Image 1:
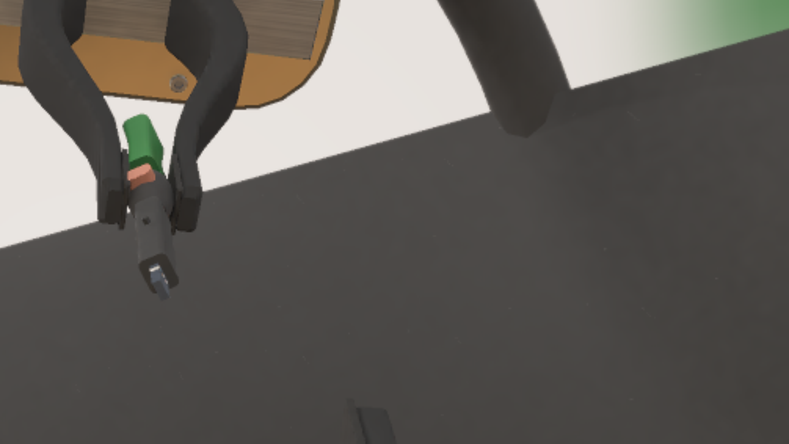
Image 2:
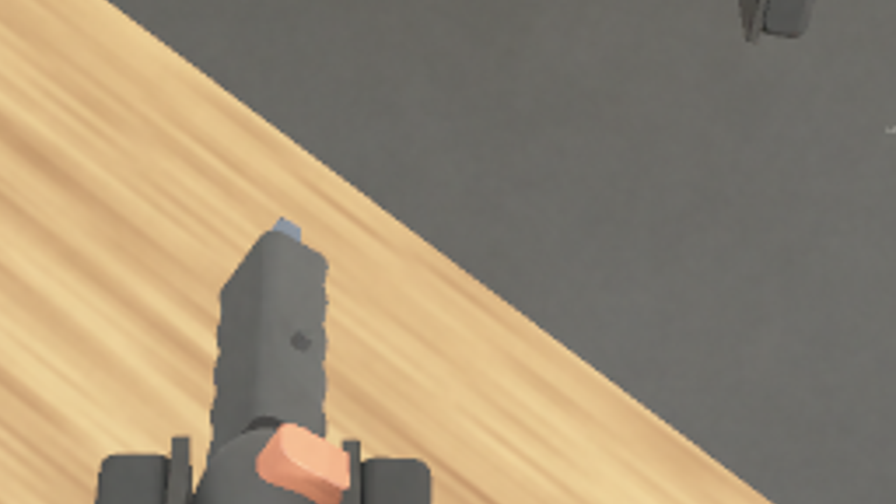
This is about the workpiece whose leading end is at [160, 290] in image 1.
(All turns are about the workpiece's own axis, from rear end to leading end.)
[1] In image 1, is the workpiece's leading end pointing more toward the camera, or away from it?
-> toward

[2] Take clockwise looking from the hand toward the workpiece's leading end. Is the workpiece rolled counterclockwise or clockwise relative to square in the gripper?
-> clockwise

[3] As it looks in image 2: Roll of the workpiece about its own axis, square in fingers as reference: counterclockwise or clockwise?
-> clockwise

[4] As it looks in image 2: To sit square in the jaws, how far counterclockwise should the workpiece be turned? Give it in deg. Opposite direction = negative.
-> 32

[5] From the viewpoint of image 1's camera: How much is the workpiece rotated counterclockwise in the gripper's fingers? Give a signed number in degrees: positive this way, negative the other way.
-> 32
